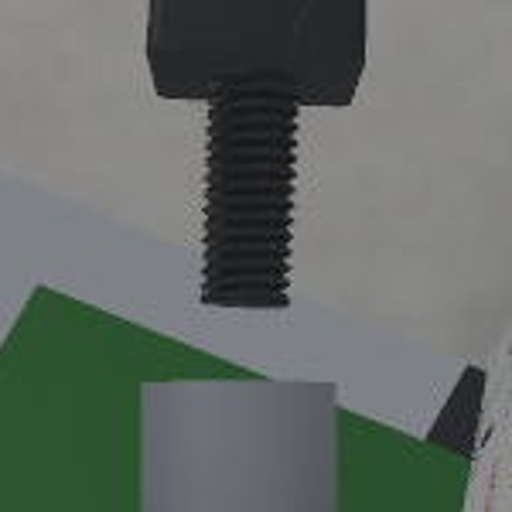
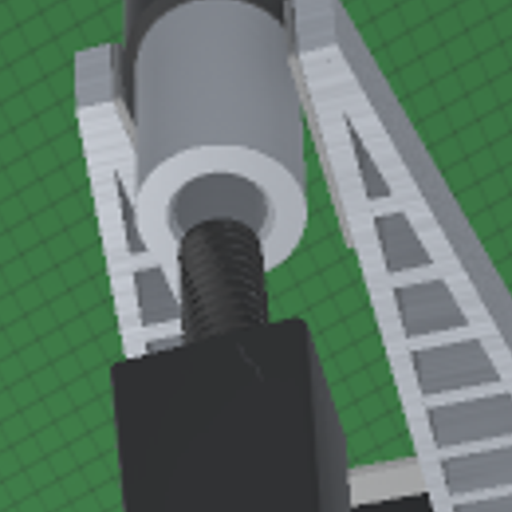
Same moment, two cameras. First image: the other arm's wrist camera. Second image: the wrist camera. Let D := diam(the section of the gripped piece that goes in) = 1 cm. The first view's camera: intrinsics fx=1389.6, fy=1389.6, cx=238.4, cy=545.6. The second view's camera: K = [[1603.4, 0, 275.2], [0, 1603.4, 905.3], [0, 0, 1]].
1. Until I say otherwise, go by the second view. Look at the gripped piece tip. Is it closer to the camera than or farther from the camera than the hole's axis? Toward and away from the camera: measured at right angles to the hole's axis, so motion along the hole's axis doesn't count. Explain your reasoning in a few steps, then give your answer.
The second view: tip at (219, 250), hole at (220, 216)
The first view: tip at (244, 304), hole at (238, 383)
Let g be the gap along the axis, d the offset away from the second view's camera, and s the offset to the right in the second view
s ≈ -0.2 mm
In the second view it looks 3.5 mm out along the axis: 0.68 g + 0.73 d = 3.5
In the first view it looks 8.3 mm out along the axis: 1.0 g + 0.03 d + 0.01 s = 8.3
Solving: g = 8.4 mm, d = -3.0 mm
Answer: closer
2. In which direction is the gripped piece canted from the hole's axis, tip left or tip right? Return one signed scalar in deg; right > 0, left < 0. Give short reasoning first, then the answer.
Tip at (219, 250)
30 mm back along its center line: (236, 458)
If it were straight, that would be at (223, 460)
The difference has a component of 12.8 px right
At about 9.35 px/mm, that's 12.8 / 9.35 = 1.4 mm
Its back end leans asin(1.4 / 30) = 3° that way, so its tip points left
Answer: -3
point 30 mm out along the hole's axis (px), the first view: (238, 87)
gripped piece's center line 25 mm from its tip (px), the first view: (255, 60)
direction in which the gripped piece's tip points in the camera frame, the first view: [-0.05, 0.99, 0.09]
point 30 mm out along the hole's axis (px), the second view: (225, 417)
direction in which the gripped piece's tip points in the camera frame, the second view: [-0.07, -0.91, 0.41]
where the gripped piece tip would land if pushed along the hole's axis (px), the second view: (218, 196)
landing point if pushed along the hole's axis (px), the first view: (244, 384)
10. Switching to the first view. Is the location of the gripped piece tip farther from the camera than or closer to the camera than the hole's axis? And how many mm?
farther, 2.9 mm
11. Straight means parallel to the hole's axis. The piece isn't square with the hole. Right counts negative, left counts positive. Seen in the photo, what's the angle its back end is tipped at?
-3°
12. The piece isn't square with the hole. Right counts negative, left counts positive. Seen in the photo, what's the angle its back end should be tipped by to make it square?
3°
